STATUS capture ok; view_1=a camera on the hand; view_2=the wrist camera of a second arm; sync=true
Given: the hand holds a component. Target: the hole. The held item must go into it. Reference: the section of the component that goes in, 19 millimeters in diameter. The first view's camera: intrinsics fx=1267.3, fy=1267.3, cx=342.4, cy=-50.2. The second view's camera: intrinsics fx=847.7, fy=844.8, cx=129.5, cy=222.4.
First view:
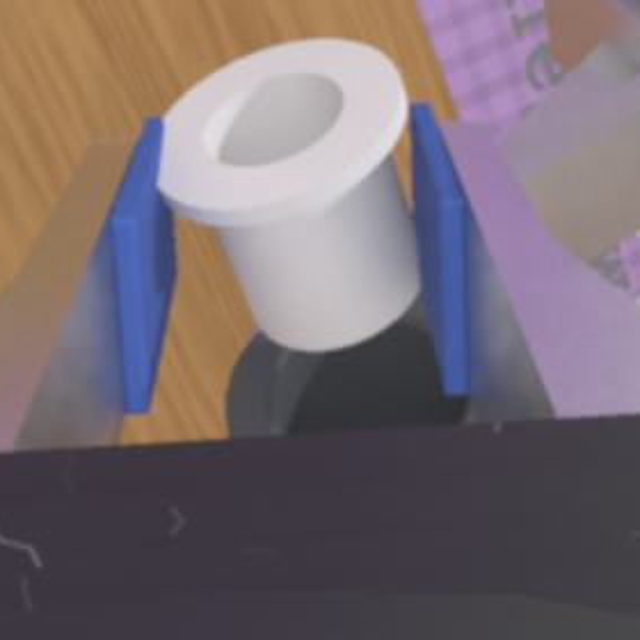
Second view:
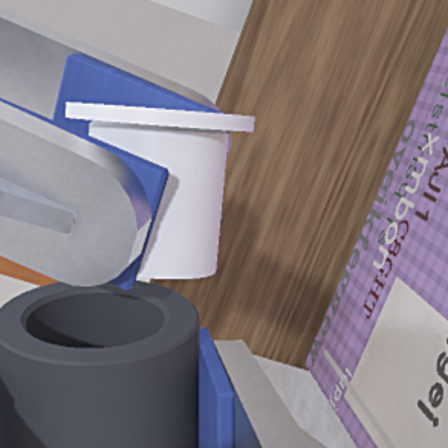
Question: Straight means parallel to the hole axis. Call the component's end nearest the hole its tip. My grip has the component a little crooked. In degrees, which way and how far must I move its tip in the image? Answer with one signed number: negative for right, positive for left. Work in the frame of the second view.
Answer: -6°
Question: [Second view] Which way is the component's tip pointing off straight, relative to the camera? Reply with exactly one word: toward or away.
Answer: toward
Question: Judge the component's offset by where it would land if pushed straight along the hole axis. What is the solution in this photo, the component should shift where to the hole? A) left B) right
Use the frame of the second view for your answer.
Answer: A
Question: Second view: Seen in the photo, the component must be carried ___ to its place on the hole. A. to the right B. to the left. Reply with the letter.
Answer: B
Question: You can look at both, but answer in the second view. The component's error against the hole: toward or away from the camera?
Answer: Toward
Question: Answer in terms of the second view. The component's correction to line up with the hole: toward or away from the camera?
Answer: Away
